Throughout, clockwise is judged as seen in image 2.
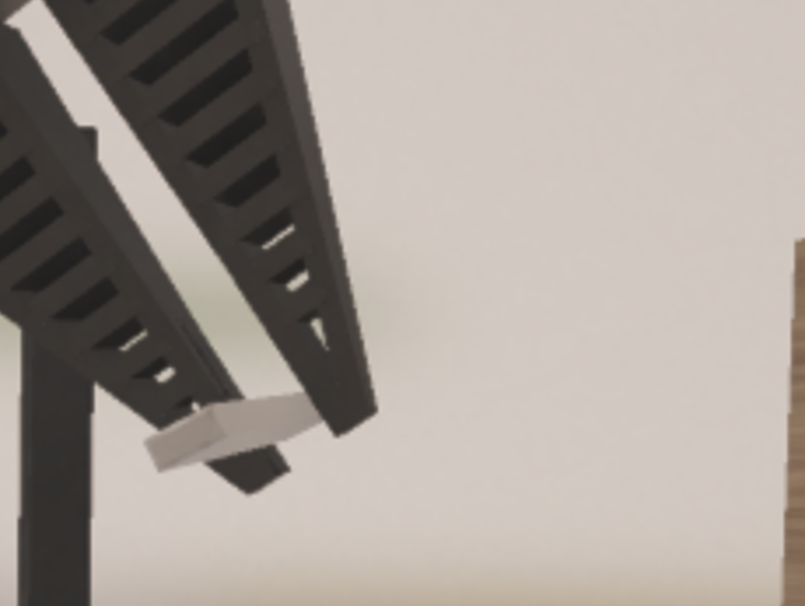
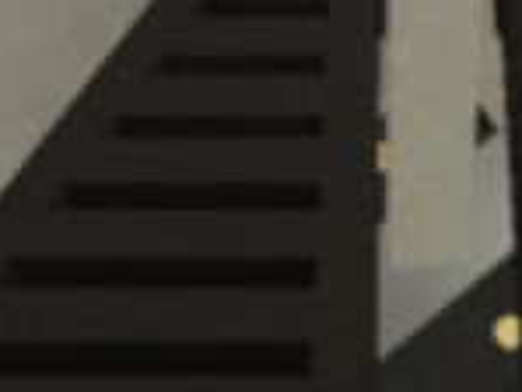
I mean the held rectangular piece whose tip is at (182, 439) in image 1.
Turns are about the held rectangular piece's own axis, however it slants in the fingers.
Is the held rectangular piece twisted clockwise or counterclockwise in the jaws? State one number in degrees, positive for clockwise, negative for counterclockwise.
-6
